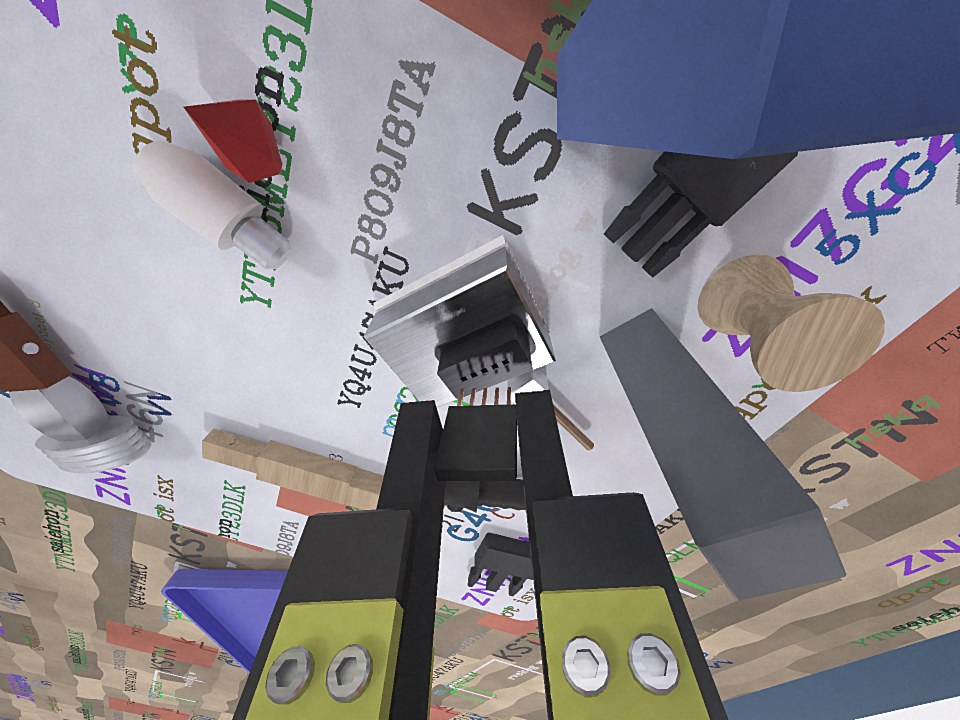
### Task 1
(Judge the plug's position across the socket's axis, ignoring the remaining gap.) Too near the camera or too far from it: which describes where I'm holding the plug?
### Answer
Too far from it.
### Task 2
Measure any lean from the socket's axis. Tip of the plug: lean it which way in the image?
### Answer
Left
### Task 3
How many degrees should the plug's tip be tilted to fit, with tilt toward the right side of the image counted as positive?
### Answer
-4°
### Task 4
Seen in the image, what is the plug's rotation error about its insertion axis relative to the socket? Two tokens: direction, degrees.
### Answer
clockwise 21
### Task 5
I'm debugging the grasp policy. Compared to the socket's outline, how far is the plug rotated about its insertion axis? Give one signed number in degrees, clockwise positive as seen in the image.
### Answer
21°
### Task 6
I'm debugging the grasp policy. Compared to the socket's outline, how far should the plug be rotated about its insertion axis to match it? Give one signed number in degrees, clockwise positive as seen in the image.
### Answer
-21°
